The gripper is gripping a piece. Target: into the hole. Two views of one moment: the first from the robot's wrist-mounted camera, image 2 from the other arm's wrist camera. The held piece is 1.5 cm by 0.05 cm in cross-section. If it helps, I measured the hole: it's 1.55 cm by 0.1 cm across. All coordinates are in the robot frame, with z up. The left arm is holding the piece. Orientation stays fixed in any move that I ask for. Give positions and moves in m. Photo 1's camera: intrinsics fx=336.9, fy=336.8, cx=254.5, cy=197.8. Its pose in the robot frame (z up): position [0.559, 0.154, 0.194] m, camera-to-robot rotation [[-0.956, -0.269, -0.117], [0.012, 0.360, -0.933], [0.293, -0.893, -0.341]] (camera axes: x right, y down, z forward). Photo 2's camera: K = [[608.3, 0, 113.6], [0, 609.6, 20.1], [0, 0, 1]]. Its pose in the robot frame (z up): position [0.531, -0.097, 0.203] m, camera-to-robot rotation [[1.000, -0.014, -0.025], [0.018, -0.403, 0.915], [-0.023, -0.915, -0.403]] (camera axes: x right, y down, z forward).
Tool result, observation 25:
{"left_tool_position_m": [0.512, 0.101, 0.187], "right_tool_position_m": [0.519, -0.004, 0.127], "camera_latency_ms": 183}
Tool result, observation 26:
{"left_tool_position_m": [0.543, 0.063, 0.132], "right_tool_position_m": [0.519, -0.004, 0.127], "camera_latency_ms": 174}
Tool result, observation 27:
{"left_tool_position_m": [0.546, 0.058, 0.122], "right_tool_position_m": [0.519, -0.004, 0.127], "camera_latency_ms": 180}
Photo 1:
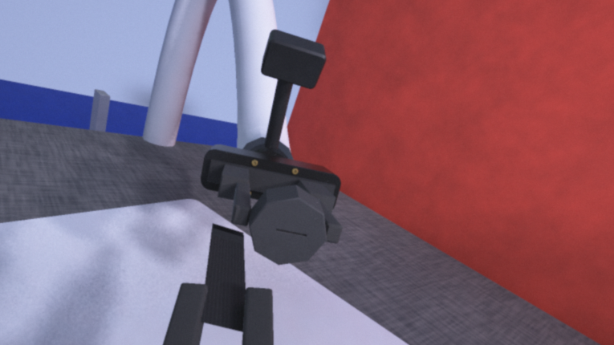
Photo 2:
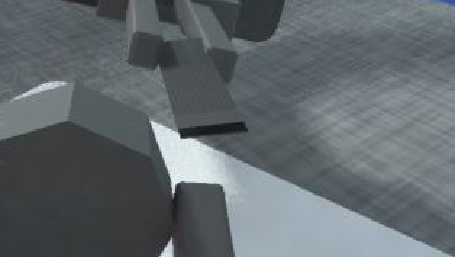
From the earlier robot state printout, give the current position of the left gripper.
[0.546, 0.058, 0.122]
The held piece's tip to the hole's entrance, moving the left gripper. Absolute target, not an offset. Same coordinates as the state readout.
[0.514, 0.046, 0.123]
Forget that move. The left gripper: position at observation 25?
[0.512, 0.101, 0.187]
